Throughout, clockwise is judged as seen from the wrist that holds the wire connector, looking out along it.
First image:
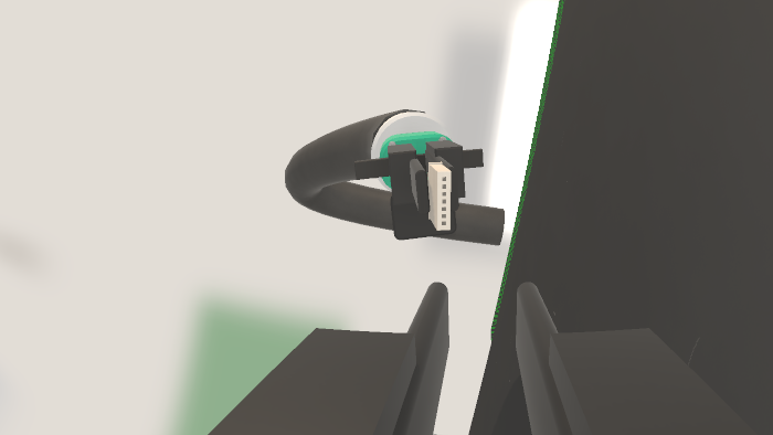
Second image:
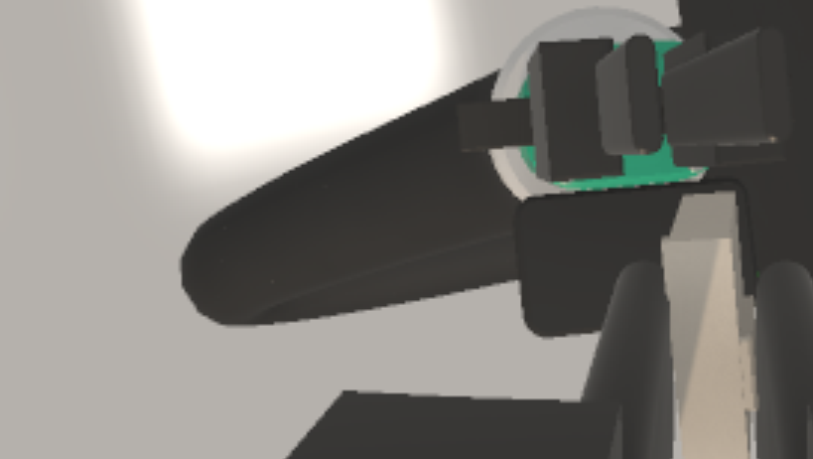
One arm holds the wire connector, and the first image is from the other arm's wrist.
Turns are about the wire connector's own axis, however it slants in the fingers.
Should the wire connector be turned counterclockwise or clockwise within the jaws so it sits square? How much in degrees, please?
clockwise, 5°
